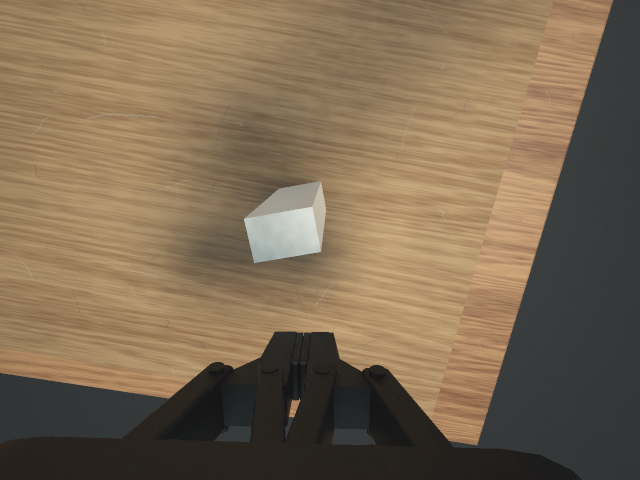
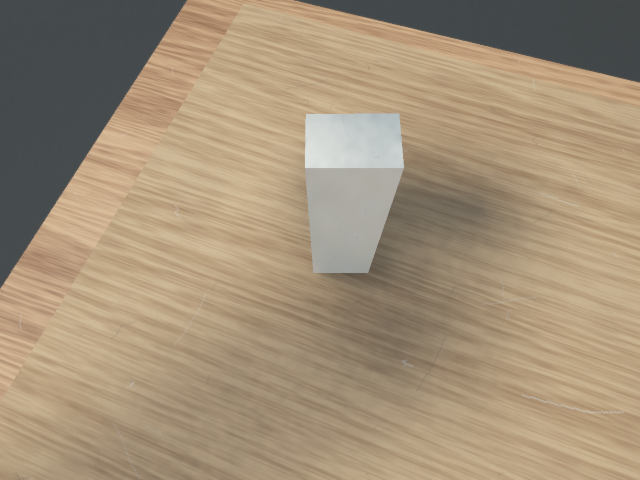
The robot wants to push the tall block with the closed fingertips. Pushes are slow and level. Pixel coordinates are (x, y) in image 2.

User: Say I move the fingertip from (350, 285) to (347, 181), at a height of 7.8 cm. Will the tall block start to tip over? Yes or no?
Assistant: Yes
